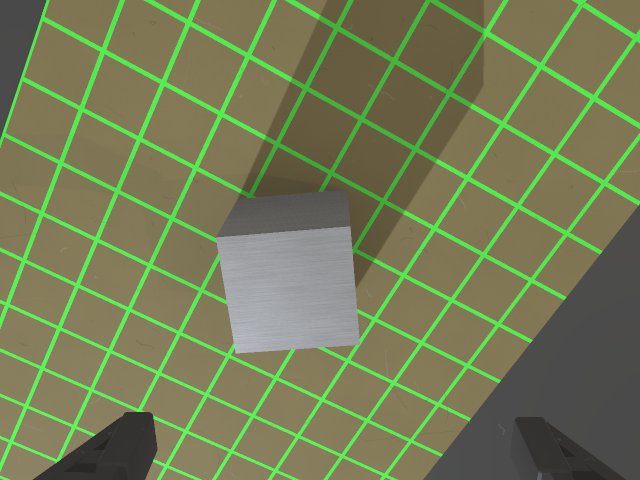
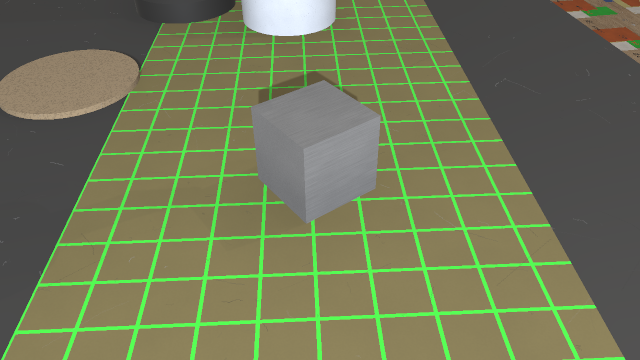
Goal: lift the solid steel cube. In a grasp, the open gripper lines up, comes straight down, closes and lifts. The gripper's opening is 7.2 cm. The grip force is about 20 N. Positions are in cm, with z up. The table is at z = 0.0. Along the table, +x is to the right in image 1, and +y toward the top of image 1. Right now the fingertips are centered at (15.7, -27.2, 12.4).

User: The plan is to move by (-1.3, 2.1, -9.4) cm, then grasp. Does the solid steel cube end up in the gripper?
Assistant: No

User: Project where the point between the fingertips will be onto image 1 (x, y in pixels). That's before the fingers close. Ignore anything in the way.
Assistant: (297, 200)

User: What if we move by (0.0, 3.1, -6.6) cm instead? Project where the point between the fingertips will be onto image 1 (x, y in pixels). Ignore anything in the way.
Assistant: (334, 193)

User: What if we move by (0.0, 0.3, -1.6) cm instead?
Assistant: (332, 373)

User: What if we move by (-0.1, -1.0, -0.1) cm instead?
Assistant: (325, 468)

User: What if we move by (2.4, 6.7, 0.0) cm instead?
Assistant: (485, 91)

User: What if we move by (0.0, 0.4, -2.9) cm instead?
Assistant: (332, 343)

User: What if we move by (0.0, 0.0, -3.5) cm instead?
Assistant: (332, 342)

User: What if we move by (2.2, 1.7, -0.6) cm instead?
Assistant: (444, 344)
